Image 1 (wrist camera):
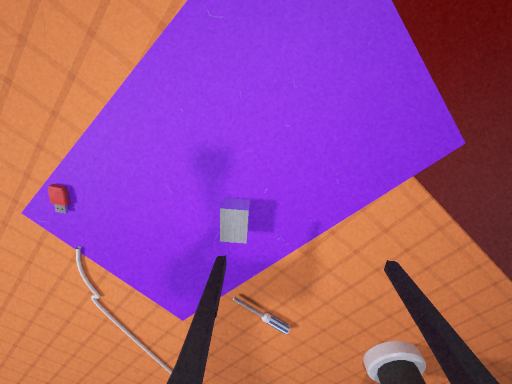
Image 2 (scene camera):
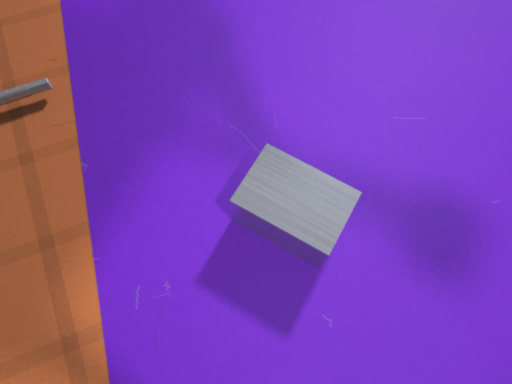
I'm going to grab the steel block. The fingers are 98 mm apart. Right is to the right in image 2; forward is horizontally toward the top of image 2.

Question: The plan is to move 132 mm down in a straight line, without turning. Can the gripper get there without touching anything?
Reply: No.
